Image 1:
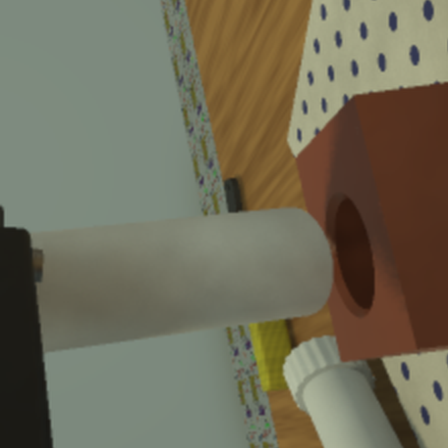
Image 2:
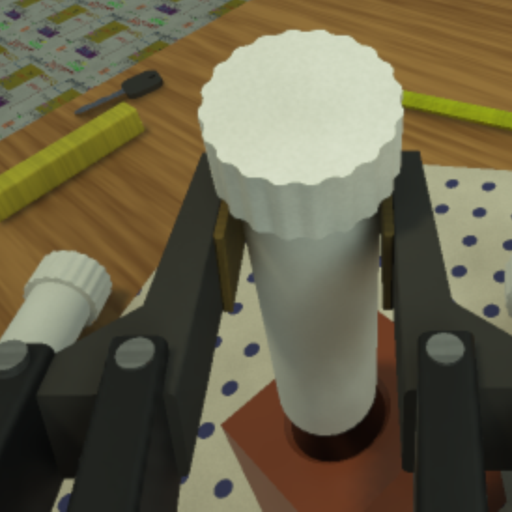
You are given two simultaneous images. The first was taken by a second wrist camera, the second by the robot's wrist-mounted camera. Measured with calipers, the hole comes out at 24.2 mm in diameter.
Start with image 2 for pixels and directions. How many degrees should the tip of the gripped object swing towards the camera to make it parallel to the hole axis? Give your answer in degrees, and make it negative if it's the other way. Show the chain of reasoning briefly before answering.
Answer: If it were straight, the gripped object would be seen about 40° from end-on
It's seen about 21° from end-on
Its back end leans 40 - 21 = 19° closer to the camera, so its tip points farther from the camera
Answer: +19
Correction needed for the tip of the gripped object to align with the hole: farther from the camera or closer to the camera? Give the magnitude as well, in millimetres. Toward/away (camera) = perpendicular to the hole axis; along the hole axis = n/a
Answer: 0.0 mm
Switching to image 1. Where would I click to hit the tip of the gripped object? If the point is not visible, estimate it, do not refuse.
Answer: x=300, y=260
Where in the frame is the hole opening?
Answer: x=348, y=254
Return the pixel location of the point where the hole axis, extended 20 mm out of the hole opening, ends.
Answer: x=256, y=266
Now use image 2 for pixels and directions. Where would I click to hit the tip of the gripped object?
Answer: x=327, y=385
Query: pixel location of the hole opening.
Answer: x=337, y=412
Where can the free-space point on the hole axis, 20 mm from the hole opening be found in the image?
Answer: x=318, y=359
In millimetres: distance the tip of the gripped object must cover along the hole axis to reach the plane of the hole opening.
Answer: 10.4 mm
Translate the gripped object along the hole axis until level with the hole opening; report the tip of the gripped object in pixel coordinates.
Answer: x=337, y=412
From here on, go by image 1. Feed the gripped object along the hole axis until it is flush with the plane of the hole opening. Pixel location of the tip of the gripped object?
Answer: x=348, y=254
